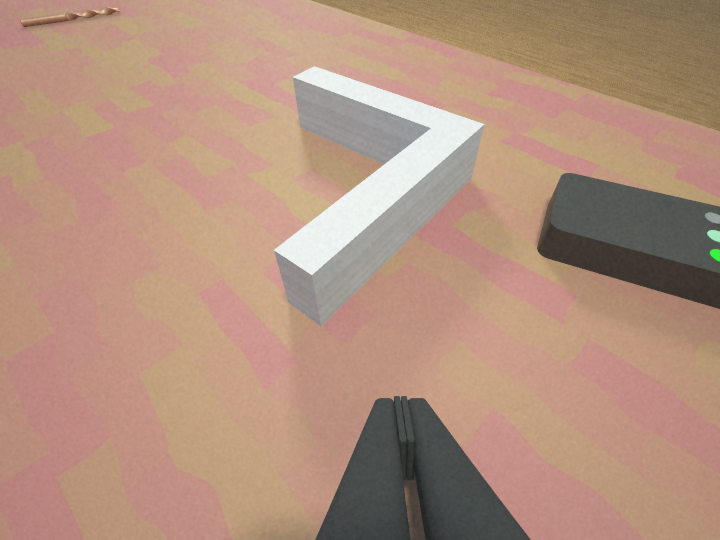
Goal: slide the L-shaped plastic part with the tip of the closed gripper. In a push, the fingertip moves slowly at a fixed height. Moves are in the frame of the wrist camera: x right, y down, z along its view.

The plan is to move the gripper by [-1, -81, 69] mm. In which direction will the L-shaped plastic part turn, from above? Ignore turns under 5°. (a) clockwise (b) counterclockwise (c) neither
a

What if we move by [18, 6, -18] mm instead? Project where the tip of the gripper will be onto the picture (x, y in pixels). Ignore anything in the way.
[472, 460]

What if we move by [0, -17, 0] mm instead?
[400, 359]

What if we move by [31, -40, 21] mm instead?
[476, 285]

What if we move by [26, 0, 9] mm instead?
[473, 403]
